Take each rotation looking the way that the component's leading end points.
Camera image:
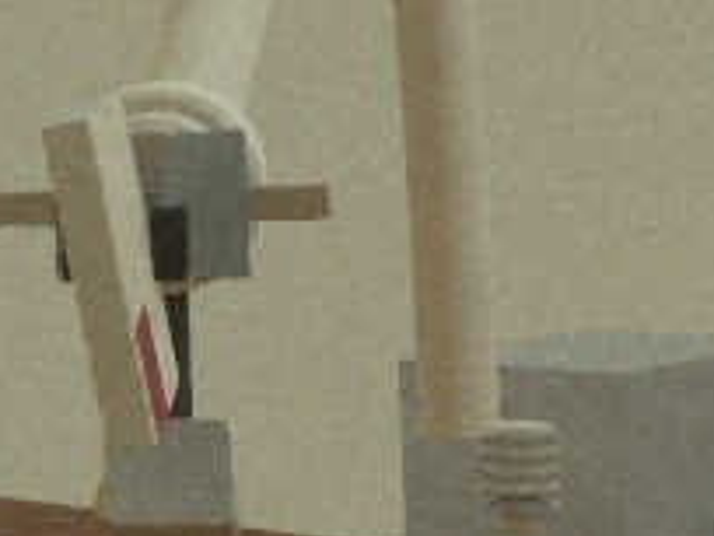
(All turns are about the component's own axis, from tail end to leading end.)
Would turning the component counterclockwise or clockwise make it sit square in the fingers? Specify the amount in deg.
9° counterclockwise
